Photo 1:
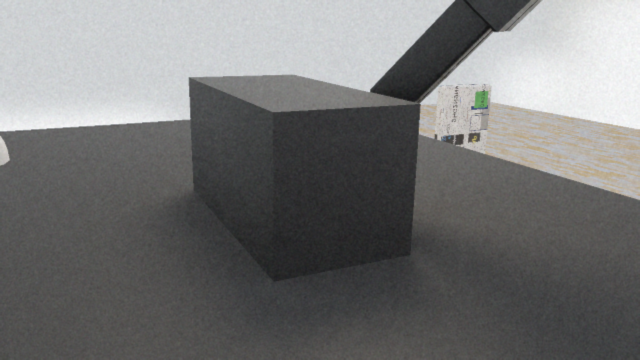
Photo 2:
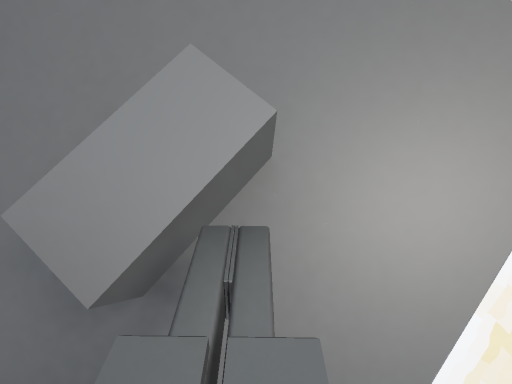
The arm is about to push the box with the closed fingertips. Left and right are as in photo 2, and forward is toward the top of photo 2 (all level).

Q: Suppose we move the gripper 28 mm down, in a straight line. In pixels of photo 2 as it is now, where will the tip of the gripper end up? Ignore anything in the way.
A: (239, 247)

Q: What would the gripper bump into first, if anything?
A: Nothing

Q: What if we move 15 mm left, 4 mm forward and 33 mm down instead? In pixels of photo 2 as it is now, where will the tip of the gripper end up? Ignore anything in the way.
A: (214, 240)

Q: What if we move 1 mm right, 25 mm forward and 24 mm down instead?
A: (241, 199)

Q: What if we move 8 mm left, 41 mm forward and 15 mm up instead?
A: (217, 144)

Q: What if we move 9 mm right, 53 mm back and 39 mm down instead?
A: (256, 350)
